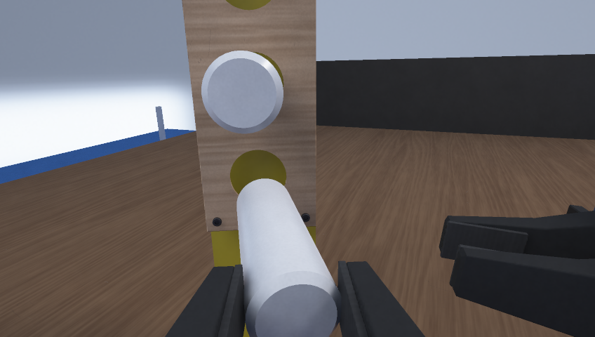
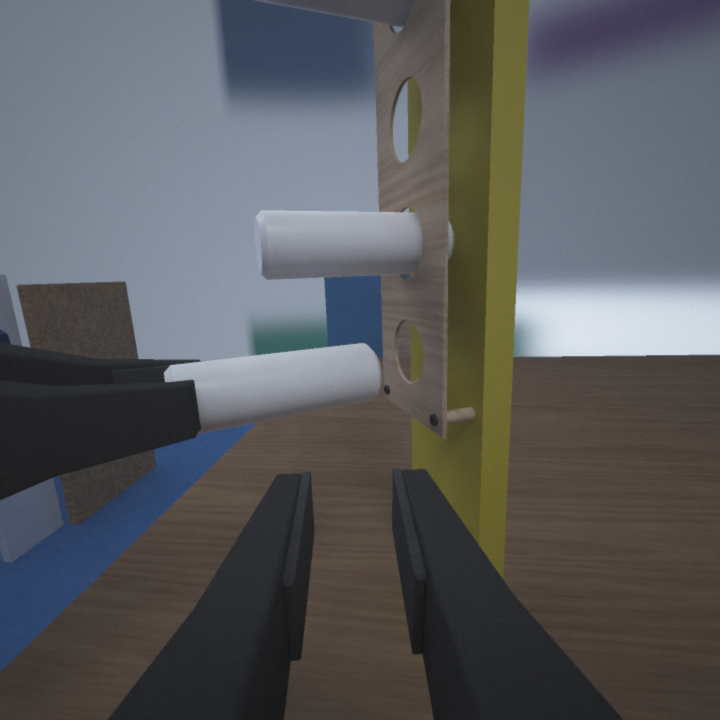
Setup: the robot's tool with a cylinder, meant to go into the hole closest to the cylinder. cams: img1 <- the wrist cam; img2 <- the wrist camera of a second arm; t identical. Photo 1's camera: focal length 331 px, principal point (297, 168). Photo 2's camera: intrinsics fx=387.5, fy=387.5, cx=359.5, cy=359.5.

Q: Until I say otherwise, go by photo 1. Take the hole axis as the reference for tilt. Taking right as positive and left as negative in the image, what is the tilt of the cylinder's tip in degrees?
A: -7°
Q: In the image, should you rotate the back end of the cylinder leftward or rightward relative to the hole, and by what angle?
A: Leftward, 7°
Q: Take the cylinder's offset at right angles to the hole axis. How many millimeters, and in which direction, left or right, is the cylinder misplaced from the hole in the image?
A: 3.3 mm, right
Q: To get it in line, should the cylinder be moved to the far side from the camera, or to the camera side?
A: To the camera side, 5.1 mm.
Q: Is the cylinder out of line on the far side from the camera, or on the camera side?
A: On the far side from the camera, 5.1 mm.
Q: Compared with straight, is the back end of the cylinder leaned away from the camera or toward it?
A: Toward the camera
